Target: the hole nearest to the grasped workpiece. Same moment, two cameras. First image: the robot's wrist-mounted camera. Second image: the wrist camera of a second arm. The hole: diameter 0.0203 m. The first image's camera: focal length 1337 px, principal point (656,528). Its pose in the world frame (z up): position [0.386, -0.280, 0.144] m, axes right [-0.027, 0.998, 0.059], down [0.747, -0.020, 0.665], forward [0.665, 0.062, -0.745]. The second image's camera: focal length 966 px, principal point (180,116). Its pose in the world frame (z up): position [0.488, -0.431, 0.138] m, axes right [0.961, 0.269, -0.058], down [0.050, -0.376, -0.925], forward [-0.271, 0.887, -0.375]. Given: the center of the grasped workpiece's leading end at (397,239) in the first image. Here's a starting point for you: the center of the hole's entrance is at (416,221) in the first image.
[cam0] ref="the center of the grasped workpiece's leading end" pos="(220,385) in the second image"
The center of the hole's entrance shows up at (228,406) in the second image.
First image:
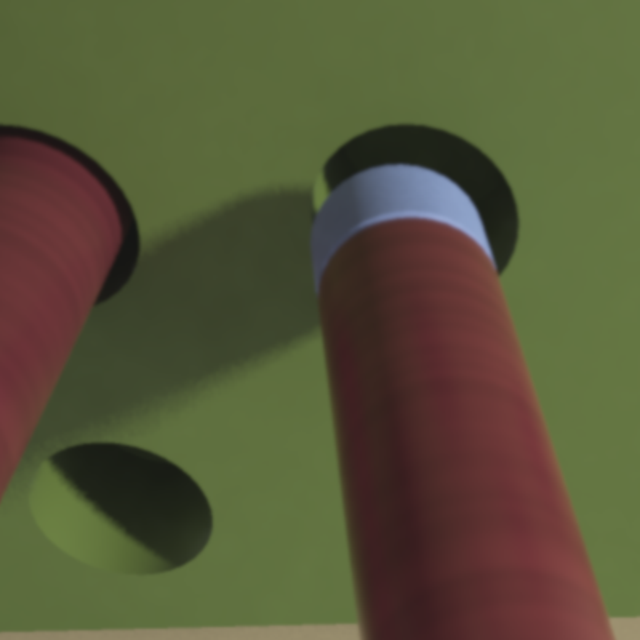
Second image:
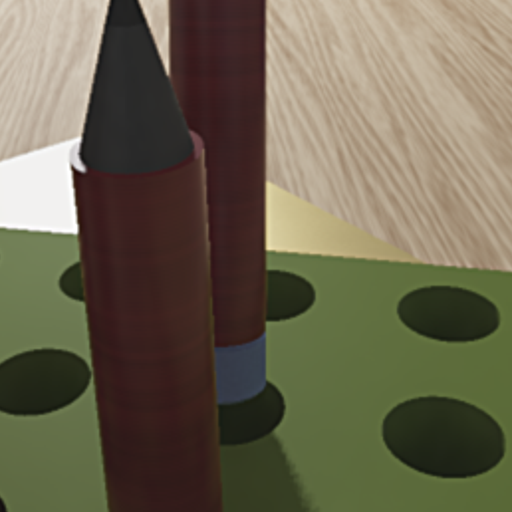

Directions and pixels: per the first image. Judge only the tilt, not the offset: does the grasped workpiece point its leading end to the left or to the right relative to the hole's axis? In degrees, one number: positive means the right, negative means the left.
-11
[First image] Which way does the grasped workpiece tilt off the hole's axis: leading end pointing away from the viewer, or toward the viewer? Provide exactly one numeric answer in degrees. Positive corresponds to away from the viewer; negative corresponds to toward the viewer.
+3
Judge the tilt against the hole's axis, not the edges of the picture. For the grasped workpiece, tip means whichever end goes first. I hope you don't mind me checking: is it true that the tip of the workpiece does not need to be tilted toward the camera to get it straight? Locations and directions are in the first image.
No
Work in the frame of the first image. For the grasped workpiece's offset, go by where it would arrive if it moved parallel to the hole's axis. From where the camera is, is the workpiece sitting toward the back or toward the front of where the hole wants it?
front
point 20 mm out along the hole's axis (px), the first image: (399,333)
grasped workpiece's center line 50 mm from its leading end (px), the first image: (476,596)
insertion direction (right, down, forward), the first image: [-0.06, -0.66, 0.74]
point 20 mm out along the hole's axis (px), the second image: (223,311)
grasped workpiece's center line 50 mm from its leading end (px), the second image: (218,105)
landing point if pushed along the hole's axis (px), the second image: (221,410)
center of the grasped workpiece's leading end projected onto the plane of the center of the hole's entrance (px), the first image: (401,212)
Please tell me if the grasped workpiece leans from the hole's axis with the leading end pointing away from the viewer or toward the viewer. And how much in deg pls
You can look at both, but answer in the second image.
toward, 11 degrees
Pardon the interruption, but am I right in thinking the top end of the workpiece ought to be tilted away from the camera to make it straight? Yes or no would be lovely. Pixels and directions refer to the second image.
No
